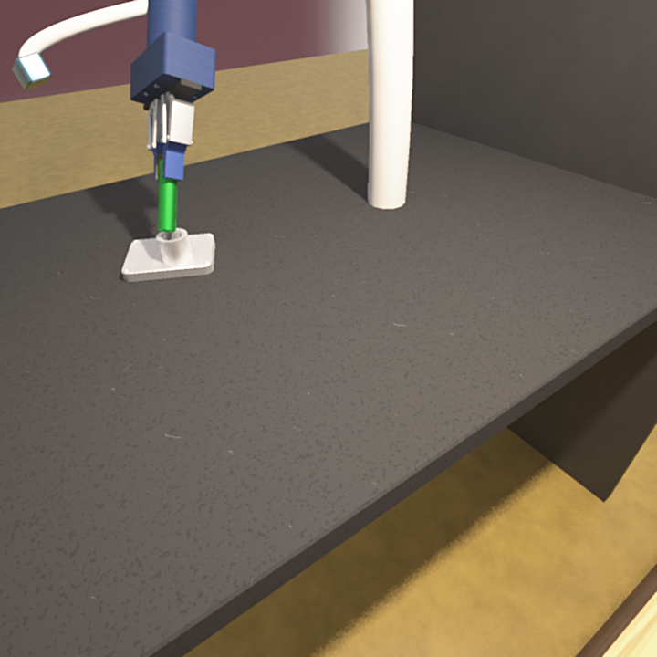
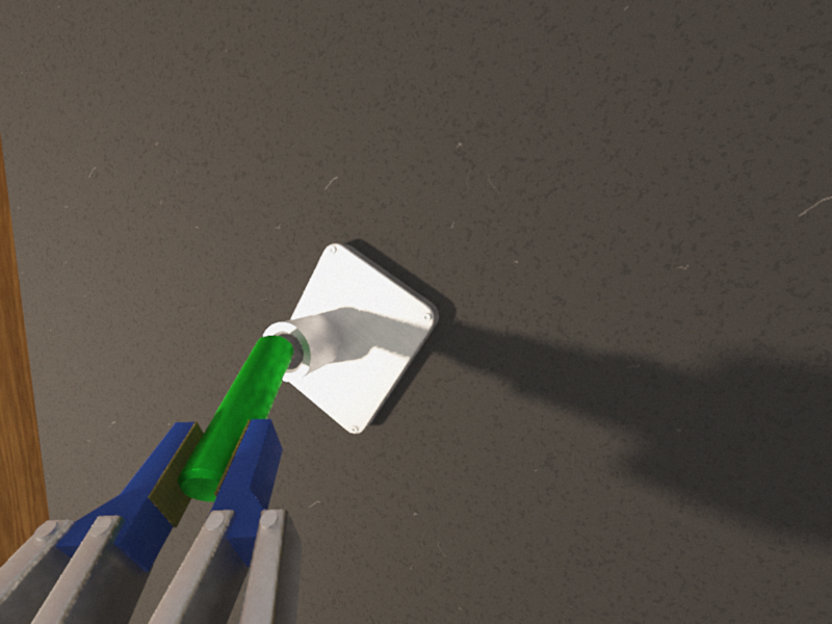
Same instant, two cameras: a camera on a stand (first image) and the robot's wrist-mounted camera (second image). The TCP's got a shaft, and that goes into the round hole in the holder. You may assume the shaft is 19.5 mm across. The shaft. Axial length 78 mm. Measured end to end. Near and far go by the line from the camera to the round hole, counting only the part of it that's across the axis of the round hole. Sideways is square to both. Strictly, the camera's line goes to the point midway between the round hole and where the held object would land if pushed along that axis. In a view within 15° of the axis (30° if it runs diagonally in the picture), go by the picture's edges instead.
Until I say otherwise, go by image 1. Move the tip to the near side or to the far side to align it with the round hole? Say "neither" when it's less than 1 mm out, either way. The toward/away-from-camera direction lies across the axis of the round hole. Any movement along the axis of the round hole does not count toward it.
far side

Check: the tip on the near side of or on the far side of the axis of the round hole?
near side

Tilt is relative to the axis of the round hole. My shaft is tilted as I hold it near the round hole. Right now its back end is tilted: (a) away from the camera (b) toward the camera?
a

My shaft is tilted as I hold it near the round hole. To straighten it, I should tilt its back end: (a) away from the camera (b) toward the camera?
b

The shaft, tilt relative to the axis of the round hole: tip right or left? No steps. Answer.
left

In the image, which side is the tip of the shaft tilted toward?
Left

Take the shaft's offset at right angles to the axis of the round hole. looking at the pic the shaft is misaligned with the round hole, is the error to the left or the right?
to the left

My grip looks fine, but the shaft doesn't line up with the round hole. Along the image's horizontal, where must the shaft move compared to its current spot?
To the right of it.

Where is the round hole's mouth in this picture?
(171,235)

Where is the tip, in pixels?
(166,231)

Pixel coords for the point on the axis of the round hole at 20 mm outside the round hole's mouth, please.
(167,218)

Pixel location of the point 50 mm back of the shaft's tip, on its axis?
(168,186)

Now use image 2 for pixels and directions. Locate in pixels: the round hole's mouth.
(285,352)

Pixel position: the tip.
(276,346)

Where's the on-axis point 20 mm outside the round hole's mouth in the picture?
(257,362)

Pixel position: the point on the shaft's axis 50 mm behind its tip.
(238,423)

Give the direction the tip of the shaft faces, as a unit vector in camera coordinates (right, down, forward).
[-0.04, -0.55, 0.84]

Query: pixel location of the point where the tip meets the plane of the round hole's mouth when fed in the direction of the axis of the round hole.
(284,344)

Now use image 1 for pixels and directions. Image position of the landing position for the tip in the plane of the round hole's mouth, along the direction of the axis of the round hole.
(168,236)

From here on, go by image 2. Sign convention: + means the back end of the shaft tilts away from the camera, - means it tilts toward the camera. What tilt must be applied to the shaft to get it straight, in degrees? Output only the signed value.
+11

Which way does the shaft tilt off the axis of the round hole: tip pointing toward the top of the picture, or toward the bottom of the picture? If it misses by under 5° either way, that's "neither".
up

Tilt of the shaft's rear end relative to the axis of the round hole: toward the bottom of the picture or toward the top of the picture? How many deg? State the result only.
down, 30°

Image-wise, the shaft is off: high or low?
High

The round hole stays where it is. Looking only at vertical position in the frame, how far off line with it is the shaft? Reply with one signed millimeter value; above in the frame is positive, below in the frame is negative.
+4.6 mm
